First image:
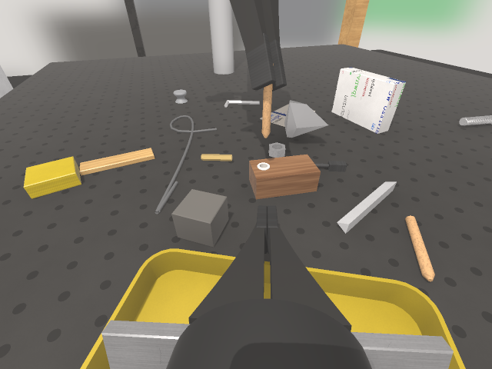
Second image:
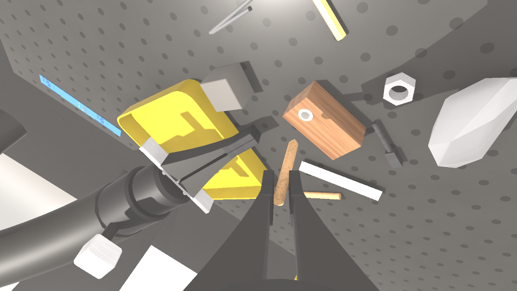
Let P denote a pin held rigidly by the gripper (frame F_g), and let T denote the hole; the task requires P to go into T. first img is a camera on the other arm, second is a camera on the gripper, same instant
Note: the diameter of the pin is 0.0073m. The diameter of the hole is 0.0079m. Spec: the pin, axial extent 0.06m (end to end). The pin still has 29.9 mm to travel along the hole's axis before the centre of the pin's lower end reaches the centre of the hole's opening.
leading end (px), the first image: (265, 137)
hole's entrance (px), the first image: (263, 165)
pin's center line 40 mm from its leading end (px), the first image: (267, 90)
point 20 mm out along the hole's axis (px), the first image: (264, 147)
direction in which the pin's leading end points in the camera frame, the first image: [-0.01, 0.90, 0.44]
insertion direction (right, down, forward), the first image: [0.00, 0.80, 0.60]
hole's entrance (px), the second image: (305, 115)
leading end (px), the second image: (294, 140)
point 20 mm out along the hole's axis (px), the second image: (297, 131)
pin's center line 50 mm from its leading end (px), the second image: (281, 189)
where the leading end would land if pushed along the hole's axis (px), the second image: (306, 116)
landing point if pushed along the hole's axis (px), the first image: (264, 165)
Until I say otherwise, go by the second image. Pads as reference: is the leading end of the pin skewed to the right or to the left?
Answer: right
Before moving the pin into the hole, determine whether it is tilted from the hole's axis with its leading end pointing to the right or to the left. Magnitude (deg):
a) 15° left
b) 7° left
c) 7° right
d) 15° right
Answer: b
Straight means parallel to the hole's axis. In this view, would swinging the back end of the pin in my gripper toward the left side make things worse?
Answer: No
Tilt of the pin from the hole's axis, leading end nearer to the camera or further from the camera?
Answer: further
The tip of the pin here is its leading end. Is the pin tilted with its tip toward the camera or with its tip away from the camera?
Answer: It's tilted 9° with its tip away from the camera.
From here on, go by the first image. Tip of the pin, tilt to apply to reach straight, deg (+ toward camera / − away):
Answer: -11°
